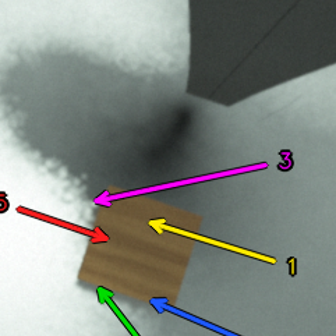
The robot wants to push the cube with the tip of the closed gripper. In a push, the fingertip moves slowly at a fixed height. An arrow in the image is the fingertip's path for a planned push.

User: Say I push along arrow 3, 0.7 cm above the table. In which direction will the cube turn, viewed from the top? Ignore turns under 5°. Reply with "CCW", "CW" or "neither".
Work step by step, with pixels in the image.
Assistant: The push goes from (265, 165) to (96, 200).
In the image, it goes mostly left.
The center of mass is at (136, 248).
The push's line passes above the center of mass.
Pushing left, above the center of mass, turns it counterclockwise.
Answer: CCW
